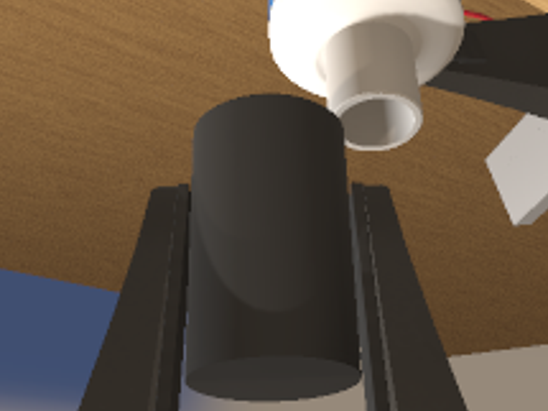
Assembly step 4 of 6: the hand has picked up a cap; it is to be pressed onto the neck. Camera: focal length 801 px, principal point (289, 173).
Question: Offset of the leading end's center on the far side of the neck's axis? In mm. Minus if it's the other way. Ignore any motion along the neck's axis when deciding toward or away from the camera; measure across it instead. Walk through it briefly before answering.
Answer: Leading end at (268, 134), neck at (376, 123)
Gap along the axis ≈ 5.3 mm
Pushed straight on, it lands at (268, 101)
Its miss has a component of 29.7 px toward the camera
Scale that way ≈ 5.05 px/mm
Offset = 29.7 / 5.05 = 5.9 mm
Answer: -5.9
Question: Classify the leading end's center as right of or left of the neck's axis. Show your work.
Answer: Leading end at (268, 134), neck at (376, 123)
Gap along the axis ≈ 5.3 mm
Pushed straight on, it lands at (268, 101)
Its miss has a component of 105.9 px left
Scale that way ≈ 7.9 px/mm
Offset = 105.9 / 7.9 = 13.4 mm
Answer: left
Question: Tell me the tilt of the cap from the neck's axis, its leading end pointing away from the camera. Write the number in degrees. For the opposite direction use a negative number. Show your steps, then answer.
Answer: If it were straight, the cap would be seen about 52° from end-on
It's seen about 58° from end-on
Its back end leans 58 - 52 = 6° away from the camera, so its leading end points toward the camera
Answer: -6
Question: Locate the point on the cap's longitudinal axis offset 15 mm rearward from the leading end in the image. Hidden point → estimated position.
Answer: (271, 249)
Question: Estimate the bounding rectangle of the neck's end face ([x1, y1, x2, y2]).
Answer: [329, 92, 423, 152]
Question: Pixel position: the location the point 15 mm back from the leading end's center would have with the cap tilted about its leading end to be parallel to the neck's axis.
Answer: (270, 242)
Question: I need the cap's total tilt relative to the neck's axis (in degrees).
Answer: 7 degrees
